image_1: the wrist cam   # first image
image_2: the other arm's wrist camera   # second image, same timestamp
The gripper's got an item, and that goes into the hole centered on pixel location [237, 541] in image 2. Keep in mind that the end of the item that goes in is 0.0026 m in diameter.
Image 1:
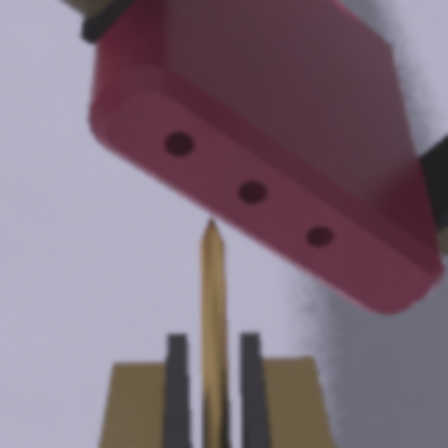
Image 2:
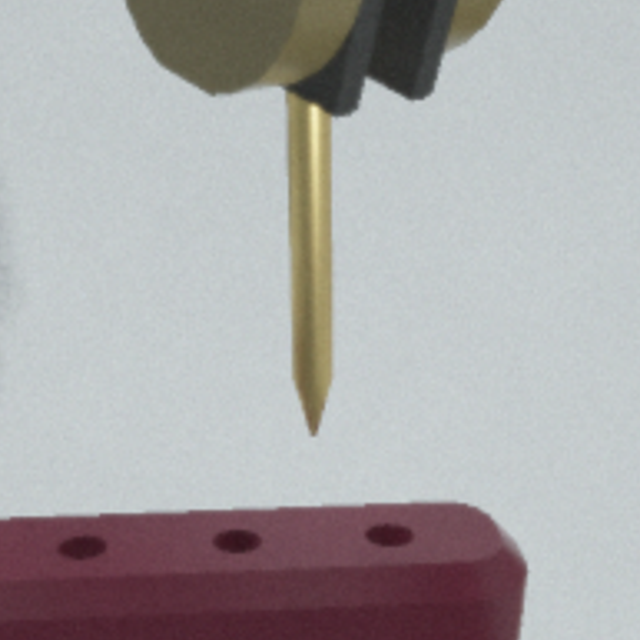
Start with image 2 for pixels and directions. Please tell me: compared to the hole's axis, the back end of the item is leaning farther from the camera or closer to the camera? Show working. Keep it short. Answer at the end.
If it were straight, the item would be seen about 67° from end-on
It's seen about 69° from end-on
Its back end leans 69 - 67 = 2° farther from the camera, so its tip points closer to the camera
Answer: farther

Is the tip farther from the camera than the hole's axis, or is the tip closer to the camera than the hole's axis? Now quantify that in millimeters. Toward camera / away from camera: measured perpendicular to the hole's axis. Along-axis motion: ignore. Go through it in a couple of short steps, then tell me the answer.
Image 2: tip at (313, 436), hole at (237, 541)
Image 1: tip at (211, 217), hole at (252, 192)
Let g be the gap along the axis, d the offset away from image 2's camera, and s the offset to the right in image 2
s ≈ 4.9 mm
In image 2 it looks 6.6 mm out along the axis: 0.88 g + 0.47 d - 0.02 s = 6.6
In image 1 it looks -4.4 mm across the axis (right is positive): -0.76 d - 0.65 s = -4.4
Solving: g = 6.8 mm, d = 1.6 mm
Answer: 1.6 mm farther

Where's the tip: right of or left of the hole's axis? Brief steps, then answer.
Tip at (313, 436), hole at (237, 541)
Gap along the axis ≈ 6.7 mm
Pushed straight in, it lands at (311, 530)
Its miss has a component of 74.1 px right
Scale that way ≈ 15.07 px/mm
Offset = 74.1 / 15.07 = 4.9 mm
Answer: right
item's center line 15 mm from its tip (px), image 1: (214, 330)
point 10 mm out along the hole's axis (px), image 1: (257, 256)
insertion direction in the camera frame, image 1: [-0.08, -0.73, 0.68]
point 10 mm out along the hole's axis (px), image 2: (235, 396)
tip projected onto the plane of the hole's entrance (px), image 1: (210, 175)

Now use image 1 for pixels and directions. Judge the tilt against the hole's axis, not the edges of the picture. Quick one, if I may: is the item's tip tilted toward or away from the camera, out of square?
Toward
